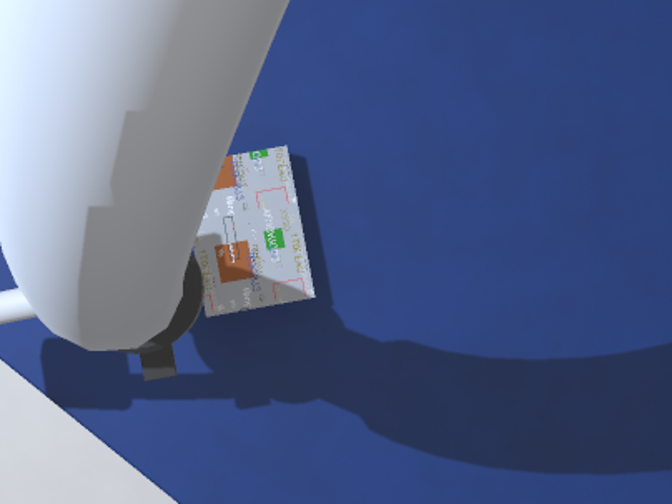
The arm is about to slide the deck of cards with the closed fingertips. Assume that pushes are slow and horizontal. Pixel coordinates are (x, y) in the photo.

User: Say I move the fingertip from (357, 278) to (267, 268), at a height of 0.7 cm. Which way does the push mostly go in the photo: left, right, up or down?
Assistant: left

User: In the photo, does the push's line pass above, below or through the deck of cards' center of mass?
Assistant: Below it

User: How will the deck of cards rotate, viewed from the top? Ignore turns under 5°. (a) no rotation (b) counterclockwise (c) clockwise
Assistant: c
